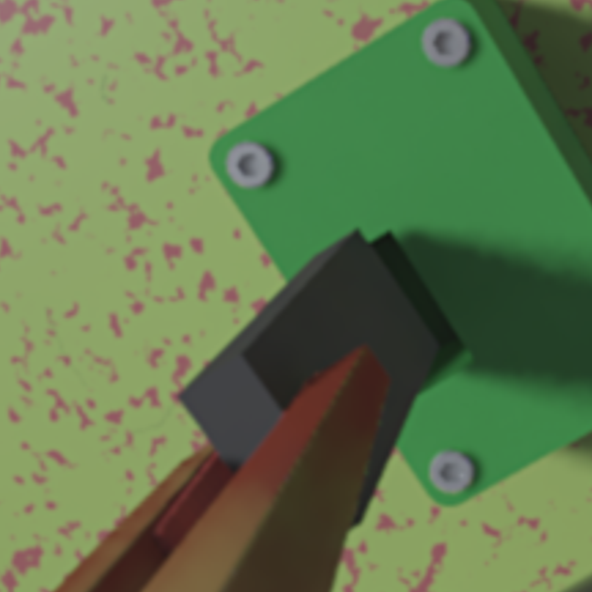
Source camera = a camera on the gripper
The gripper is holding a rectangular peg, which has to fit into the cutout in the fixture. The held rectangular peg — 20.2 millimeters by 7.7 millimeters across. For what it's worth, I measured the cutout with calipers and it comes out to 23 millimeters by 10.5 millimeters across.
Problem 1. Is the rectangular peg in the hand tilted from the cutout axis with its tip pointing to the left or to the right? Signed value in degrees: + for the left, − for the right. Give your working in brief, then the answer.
Tip at [376, 301]
30 mm back along its center line: [345, 348]
If it were straight, that would be at [343, 352]
The difference has a component of 2.2 px to the right
At about 8.03 px/mm, that's 2.2 / 8.03 = 0.3 mm
Its tail end leans asin(0.3 / 30) = 1° that way, so its tip points to the left
Answer: 1
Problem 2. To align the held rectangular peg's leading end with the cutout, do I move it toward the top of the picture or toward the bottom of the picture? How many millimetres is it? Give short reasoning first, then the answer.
Tip at [376, 301], cutout at [403, 314]
Gap along the axis ≈ 7.1 mm
Pushed straight in, it lands at [383, 290]
Its miss has a component of 23.6 px toward the top of the picture
Scale that way ≈ 6.74 px/mm
Offset = 23.6 / 6.74 = 3.5 mm
Answer: down, 3.5 mm
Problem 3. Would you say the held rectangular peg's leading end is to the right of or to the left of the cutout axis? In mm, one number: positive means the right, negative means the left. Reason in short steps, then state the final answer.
Tip at [376, 301], cutout at [403, 314]
Gap along the axis ≈ 7.1 mm
Pushed straight in, it lands at [383, 290]
Its miss has a component of 18.4 px to the left
Scale that way ≈ 6.85 px/mm
Offset = 18.4 / 6.85 = 2.7 mm
Answer: -2.7
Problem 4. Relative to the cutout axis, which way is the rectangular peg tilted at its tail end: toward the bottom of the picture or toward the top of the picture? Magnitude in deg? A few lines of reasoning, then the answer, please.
Tip at [376, 301]
30 mm back along its center line: [345, 348]
If it were straight, that would be at [343, 352]
The difference has a component of 4.0 px toward the top of the picture
At about 7.82 px/mm, that's 4.0 / 7.82 = 0.5 mm
Its tail end leans asin(0.5 / 30) = 1° that way, so its tip points toward the bottom of the picture
Answer: up, 1°
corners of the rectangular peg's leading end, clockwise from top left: [313, 255], [358, 226], [439, 345], [395, 373]
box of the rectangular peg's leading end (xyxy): [313, 226, 439, 373]
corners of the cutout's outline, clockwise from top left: [329, 265], [390, 228], [475, 362], [415, 397]
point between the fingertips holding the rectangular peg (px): [288, 415]
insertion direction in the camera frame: [0.00, -0.31, 0.95]
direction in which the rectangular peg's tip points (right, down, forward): [-0.01, -0.30, 0.96]
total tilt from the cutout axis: 1°
